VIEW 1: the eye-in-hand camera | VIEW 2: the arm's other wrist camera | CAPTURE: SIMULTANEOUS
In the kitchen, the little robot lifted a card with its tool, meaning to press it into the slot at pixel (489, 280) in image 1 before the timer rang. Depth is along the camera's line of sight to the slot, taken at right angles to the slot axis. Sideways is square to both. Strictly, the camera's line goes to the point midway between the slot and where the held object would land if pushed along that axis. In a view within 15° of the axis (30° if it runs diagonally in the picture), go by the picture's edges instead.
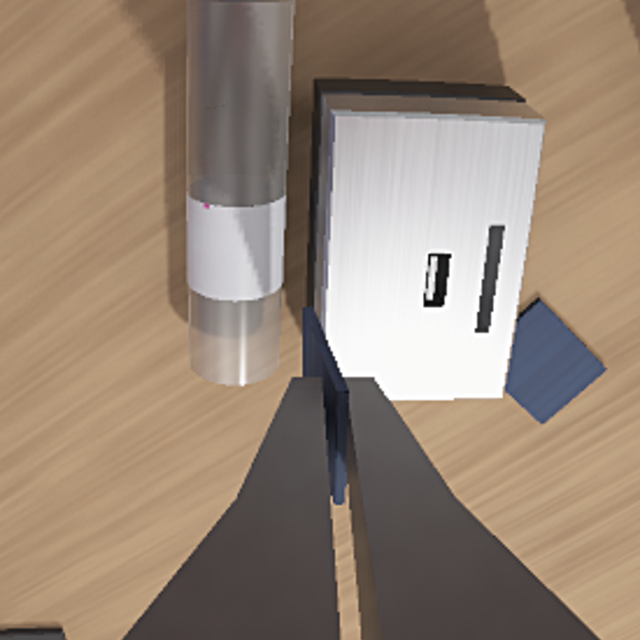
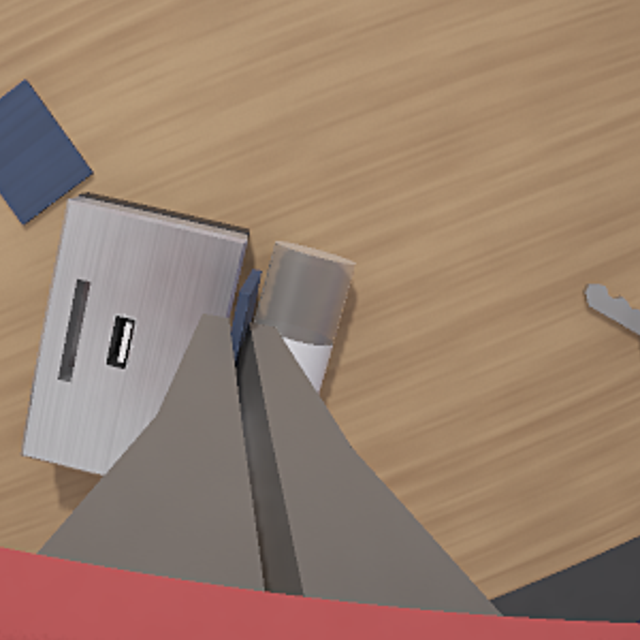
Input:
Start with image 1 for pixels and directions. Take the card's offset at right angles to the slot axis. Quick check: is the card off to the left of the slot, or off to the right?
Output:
It's off to the left.
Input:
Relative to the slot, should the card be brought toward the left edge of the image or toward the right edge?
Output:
It should be brought toward the right edge.
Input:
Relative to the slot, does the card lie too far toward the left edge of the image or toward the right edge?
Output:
It lies too far toward the left edge.
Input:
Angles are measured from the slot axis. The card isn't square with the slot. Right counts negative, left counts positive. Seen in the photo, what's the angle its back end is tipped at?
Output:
-5°
